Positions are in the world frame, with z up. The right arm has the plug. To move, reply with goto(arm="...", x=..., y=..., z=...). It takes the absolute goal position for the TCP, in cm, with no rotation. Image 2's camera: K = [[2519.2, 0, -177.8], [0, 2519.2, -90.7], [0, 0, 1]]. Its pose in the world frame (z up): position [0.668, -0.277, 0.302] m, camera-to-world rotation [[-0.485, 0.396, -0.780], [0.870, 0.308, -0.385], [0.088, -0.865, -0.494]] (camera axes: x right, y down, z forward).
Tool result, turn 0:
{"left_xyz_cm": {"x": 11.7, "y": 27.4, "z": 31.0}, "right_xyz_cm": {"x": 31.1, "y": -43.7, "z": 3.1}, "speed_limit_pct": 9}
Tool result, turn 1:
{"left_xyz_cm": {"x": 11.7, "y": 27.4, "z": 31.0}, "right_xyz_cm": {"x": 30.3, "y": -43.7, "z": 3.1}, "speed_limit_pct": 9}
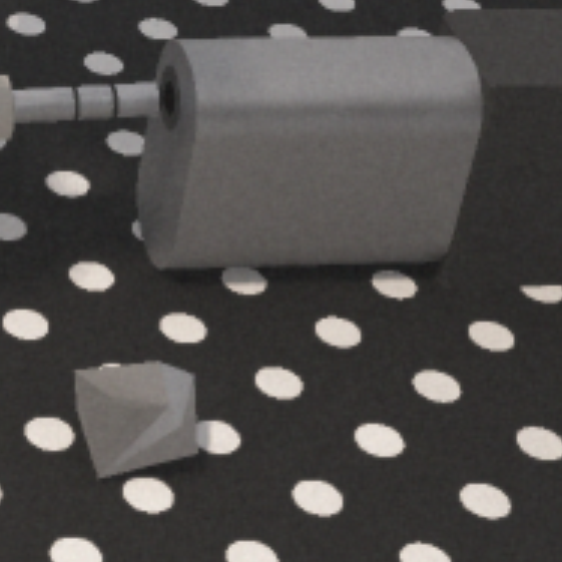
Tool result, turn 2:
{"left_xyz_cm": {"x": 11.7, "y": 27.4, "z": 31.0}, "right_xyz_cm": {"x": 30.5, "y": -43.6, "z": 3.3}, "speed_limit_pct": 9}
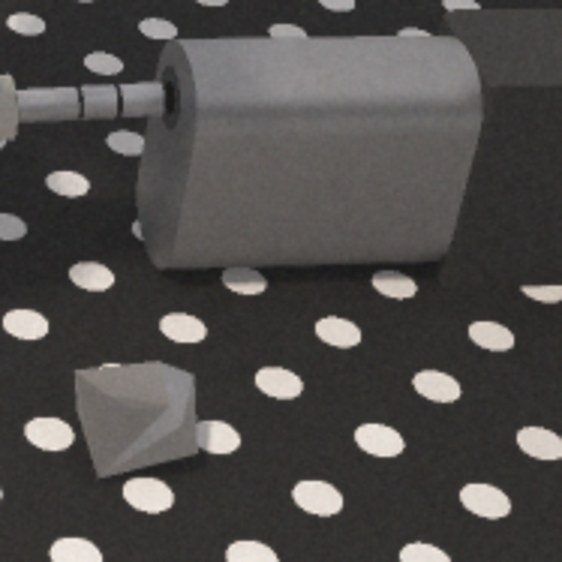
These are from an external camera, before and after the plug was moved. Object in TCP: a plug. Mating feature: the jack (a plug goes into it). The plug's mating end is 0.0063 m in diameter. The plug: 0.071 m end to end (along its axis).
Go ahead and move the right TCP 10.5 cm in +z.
goto(arm="right", x=30.5, y=-43.6, z=13.8)
